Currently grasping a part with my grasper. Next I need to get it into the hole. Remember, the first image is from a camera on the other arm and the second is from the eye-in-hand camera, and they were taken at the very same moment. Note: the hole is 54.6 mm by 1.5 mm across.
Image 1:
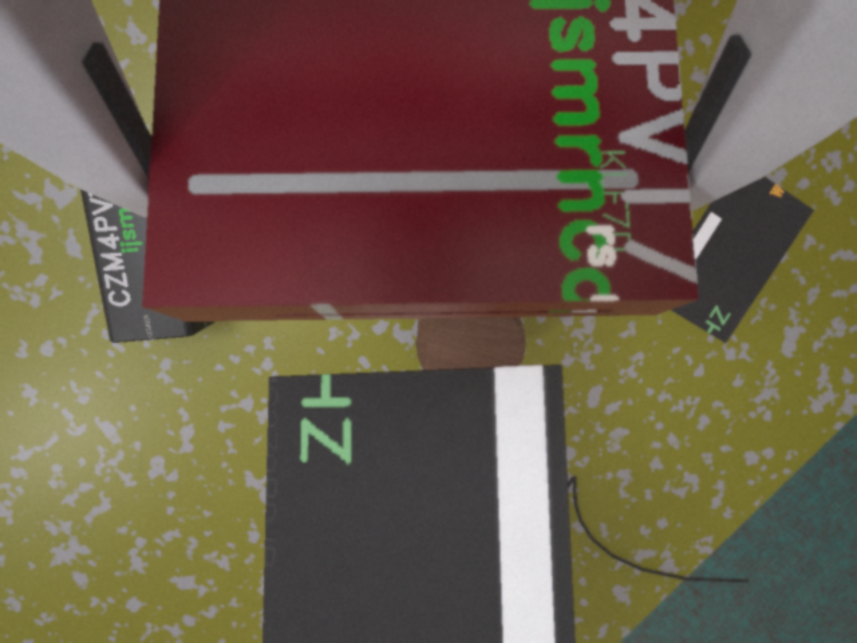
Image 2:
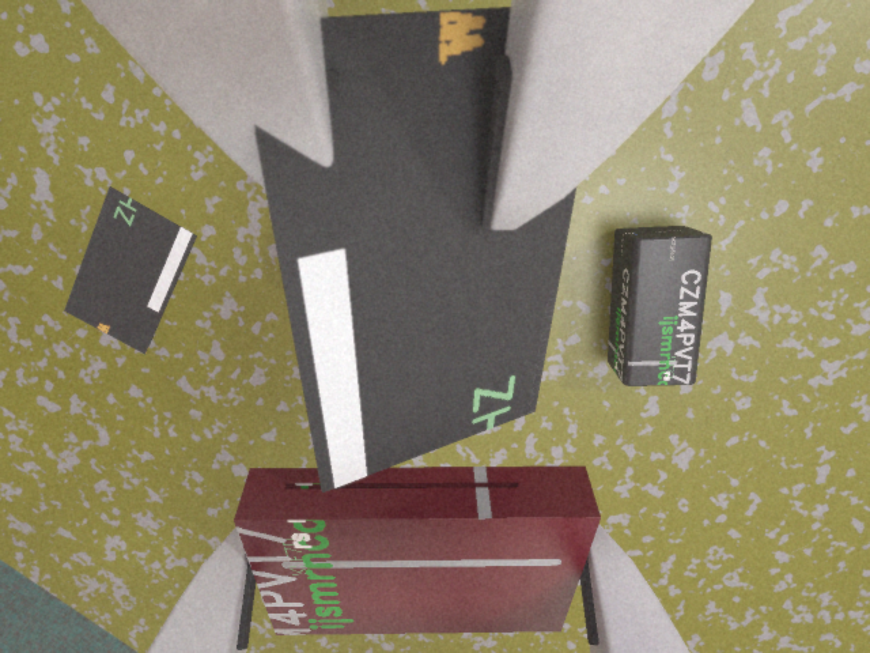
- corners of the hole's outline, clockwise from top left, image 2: (288, 483), (514, 482), (515, 487), (287, 489)
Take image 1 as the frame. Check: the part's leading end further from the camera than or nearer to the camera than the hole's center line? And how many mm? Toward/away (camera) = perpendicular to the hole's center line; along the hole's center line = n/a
further, 3 mm
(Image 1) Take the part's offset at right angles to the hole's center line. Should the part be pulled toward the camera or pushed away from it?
pulled
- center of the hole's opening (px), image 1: (444, 313)
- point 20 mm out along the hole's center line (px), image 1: (447, 438)
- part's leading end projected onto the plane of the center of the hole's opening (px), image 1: (396, 317)
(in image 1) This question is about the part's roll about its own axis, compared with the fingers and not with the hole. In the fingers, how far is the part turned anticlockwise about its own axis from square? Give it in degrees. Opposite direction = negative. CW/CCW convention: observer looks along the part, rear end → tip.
25
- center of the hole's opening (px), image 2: (402, 485)
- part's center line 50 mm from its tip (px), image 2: (441, 254)
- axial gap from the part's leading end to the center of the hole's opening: 9 mm
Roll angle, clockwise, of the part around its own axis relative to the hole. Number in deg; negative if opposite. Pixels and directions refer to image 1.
-25
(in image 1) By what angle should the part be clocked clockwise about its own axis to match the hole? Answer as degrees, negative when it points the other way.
25
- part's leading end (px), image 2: (436, 448)
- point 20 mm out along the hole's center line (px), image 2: (399, 426)
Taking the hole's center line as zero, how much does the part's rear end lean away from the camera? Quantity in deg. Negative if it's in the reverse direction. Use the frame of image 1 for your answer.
0
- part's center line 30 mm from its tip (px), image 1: (398, 559)
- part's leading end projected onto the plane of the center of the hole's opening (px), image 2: (435, 473)
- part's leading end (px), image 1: (397, 371)
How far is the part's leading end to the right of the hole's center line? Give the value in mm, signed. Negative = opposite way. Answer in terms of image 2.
8
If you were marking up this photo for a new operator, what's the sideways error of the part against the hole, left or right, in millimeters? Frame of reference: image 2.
Right, 8 mm
